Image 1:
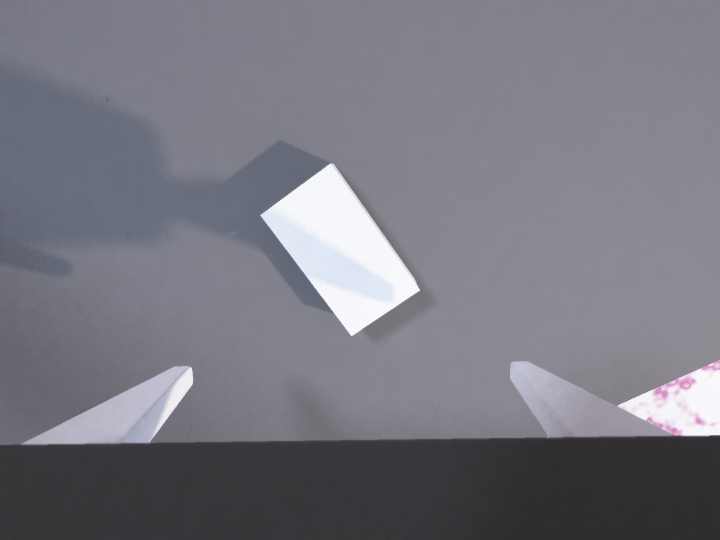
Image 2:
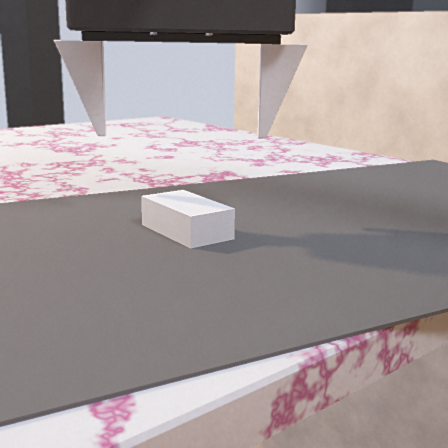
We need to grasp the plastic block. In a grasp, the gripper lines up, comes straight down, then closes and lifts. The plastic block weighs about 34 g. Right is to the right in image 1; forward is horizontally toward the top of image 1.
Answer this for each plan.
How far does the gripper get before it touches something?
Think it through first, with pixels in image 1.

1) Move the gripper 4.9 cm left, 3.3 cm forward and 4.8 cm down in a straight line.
Path of the gripper's tip: [351, 372] to [230, 246]
Height above the table: 5.6 cm to 0.9 cm
After 6.0 cm, a finger hits the plastic block at [394, 271].
Answer: About 6.0 cm
